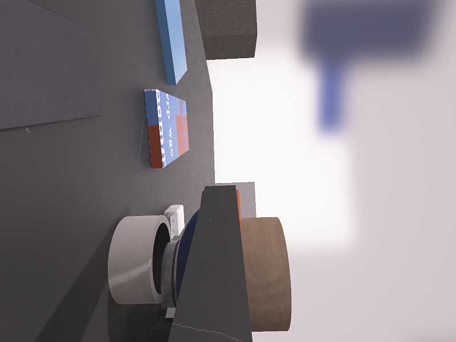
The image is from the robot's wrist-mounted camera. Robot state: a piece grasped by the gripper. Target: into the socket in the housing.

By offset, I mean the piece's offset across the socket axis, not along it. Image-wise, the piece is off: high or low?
Low
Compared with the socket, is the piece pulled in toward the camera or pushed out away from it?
Pushed out
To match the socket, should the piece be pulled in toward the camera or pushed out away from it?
Pulled in
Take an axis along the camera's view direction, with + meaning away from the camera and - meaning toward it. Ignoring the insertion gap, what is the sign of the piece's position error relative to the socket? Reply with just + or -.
+
